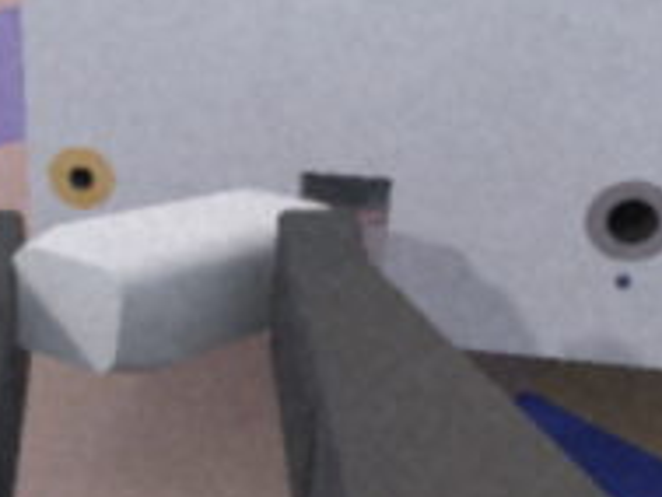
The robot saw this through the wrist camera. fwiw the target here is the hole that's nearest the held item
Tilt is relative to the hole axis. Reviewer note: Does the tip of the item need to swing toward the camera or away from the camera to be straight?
The tip needs to swing 12° toward the camera.

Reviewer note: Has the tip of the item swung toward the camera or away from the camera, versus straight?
The tip has swung 12° away from the camera.

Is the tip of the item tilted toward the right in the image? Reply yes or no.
yes

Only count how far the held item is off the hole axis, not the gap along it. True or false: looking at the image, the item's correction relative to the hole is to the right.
False

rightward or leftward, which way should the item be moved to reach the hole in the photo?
leftward

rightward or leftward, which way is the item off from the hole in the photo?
rightward
